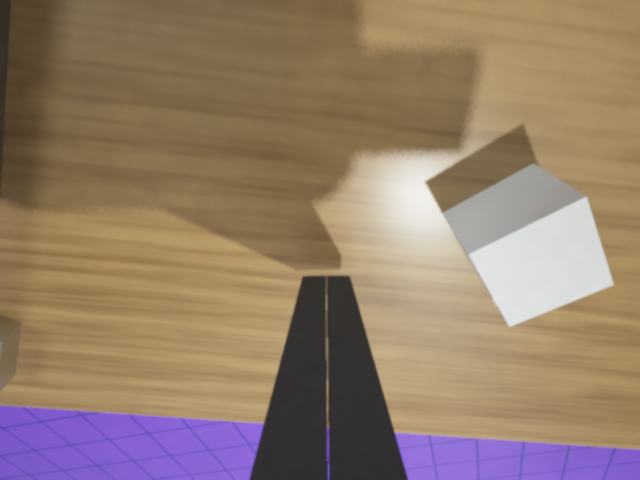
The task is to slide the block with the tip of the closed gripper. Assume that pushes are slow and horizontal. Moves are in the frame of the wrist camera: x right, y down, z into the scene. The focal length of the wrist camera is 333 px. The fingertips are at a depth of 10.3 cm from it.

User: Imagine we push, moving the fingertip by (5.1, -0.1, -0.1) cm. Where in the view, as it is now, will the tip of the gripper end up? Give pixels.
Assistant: (492, 276)

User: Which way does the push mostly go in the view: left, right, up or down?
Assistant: right

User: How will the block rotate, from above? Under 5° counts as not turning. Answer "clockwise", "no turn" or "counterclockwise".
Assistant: counterclockwise

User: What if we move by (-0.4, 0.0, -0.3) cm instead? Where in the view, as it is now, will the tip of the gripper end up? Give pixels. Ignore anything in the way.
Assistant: (313, 281)
